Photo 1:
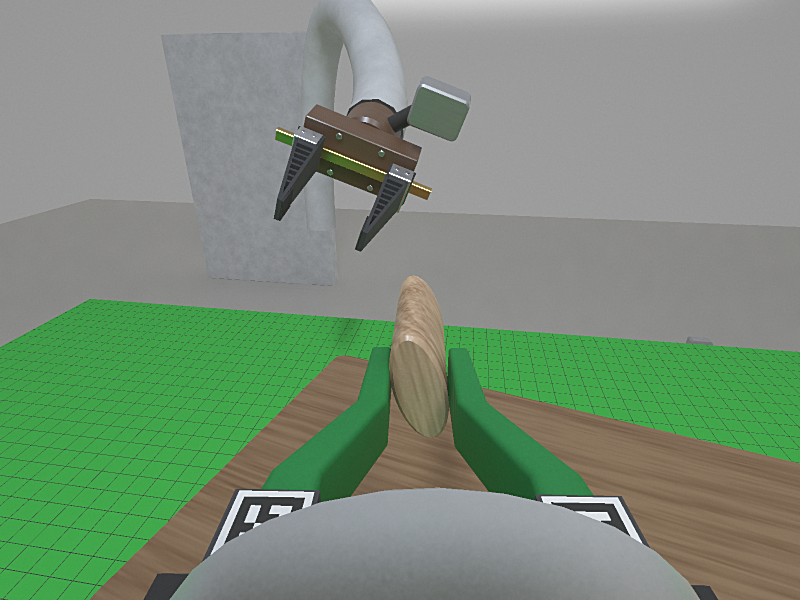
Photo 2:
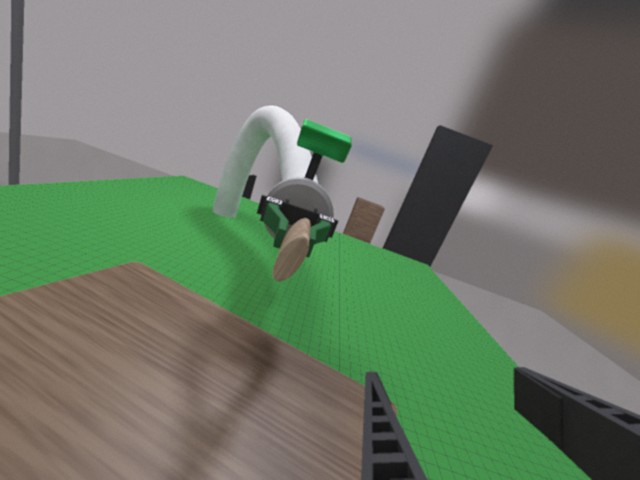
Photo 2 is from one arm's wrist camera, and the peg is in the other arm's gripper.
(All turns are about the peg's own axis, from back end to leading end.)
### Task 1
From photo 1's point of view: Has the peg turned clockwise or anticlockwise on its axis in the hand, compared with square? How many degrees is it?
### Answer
14.1° anticlockwise
